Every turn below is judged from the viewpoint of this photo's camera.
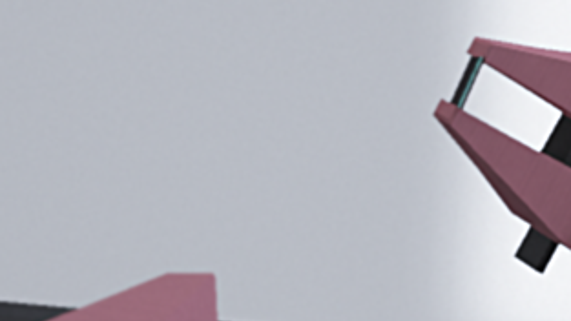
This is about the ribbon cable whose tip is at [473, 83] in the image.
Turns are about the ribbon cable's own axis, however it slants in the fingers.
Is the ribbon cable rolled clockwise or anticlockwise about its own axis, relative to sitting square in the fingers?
Anticlockwise
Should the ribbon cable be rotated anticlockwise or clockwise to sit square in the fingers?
Clockwise
